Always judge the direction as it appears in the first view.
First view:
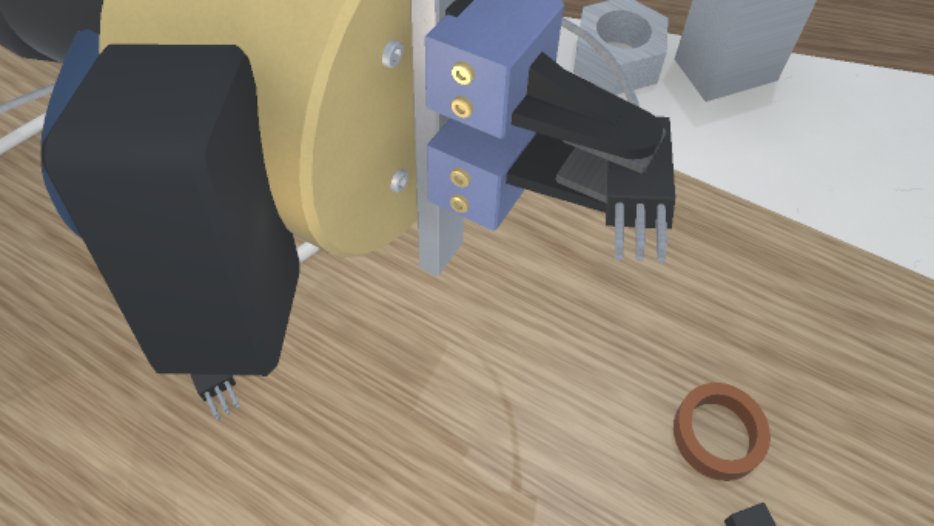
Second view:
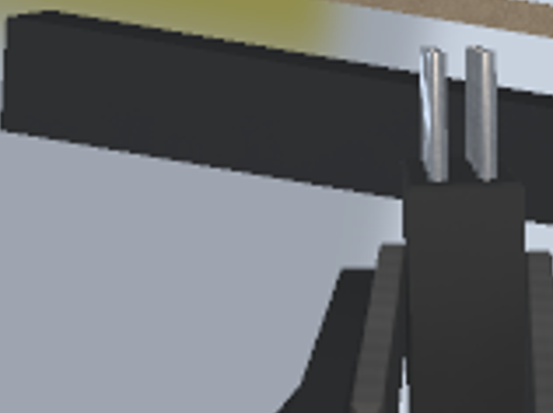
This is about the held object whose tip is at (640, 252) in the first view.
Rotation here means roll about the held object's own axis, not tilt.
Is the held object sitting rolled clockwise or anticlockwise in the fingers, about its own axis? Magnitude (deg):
Anticlockwise, 7 degrees
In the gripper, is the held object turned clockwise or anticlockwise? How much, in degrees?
Anticlockwise, 7 degrees
